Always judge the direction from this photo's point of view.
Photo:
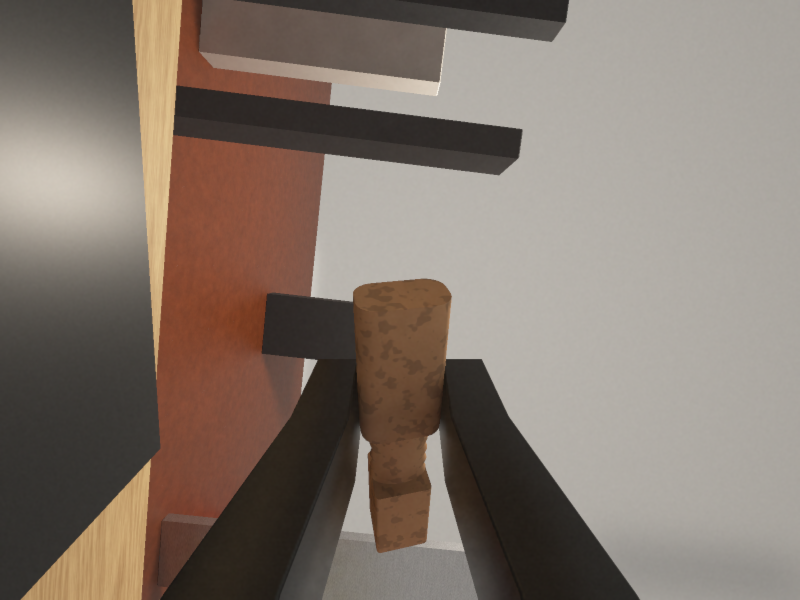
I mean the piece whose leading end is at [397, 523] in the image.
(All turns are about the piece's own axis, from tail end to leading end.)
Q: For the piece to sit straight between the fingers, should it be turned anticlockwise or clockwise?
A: Clockwise
